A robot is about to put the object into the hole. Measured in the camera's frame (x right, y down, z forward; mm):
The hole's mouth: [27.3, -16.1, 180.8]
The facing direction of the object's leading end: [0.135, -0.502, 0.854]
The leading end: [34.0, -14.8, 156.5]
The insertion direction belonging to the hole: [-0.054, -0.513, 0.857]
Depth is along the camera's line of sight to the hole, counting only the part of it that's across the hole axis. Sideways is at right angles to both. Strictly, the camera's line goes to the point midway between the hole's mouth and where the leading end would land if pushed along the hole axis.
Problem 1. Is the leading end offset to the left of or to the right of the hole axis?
Right
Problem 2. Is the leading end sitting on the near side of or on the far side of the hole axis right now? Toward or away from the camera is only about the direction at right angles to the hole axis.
Near side
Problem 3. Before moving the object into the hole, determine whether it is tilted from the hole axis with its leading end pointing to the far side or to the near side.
Far side
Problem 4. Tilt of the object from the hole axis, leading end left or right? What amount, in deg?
9° right
